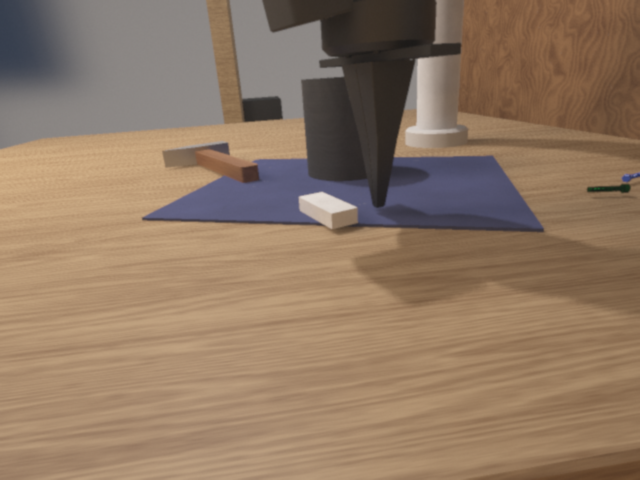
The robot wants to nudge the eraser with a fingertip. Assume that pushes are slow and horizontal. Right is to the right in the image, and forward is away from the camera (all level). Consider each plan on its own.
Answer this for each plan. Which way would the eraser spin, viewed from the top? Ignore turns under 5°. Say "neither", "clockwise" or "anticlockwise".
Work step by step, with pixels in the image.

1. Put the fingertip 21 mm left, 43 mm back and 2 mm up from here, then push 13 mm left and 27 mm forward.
Center of mass: (326, 209)
Path: (355, 224) to (335, 213)
The line of the push goes through the center of mass.
That leaves almost no lever to turn it.
Answer: neither

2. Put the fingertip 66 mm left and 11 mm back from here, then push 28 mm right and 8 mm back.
Center of mass: (326, 209)
Path: (292, 217) to (330, 218)
Looking along the push, its line passes 16 mm right of the center of mass.
Pushing on the right turns it counterclockwise.
Answer: anticlockwise

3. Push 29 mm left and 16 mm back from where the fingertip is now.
Center of mass: (326, 209)
Path: (378, 206) to (342, 215)
Looking along the push, its line passes 17 mm left of the center of mass.
Pushing on the left turns it clockwise.
Answer: clockwise
